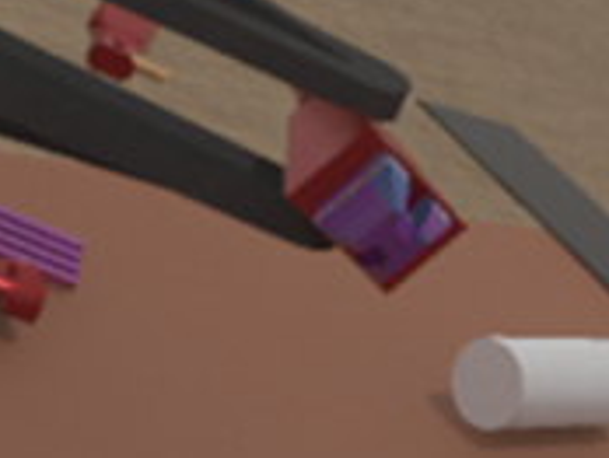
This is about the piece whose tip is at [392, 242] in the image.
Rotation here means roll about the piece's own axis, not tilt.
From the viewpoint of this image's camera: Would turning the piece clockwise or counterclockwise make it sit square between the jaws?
Counterclockwise
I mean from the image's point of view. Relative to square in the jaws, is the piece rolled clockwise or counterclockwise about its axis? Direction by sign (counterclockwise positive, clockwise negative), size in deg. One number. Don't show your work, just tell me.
-26.1
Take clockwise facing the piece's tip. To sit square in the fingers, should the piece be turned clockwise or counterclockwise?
Counterclockwise
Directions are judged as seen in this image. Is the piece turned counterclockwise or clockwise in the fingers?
Clockwise
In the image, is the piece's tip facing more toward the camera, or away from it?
Toward
